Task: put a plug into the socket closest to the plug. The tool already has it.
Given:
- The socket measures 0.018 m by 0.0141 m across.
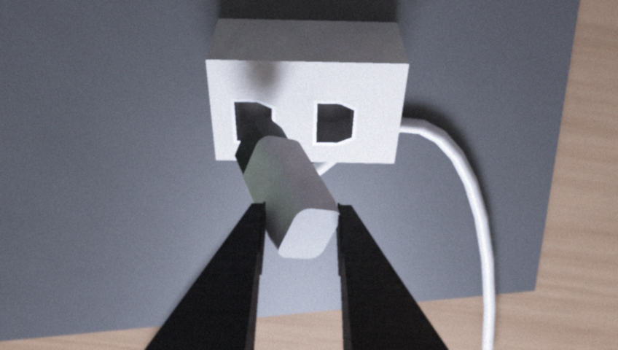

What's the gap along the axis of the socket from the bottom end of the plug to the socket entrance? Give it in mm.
10.9 mm

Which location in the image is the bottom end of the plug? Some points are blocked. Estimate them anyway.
(259, 138)

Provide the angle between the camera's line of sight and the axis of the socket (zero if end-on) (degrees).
34°

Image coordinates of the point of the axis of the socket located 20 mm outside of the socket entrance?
(249, 153)

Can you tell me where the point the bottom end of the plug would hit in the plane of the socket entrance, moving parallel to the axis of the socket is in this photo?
(261, 121)

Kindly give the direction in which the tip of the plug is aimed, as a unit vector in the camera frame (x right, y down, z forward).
[-0.35, -0.60, 0.72]

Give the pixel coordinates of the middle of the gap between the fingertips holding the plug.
(301, 213)

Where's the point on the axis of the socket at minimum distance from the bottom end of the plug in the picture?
(251, 138)

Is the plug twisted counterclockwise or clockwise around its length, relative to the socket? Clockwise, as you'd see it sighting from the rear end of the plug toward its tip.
clockwise

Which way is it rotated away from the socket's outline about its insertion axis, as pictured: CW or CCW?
CW

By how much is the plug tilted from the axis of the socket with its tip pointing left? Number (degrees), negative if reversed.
21

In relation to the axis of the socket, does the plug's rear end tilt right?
yes
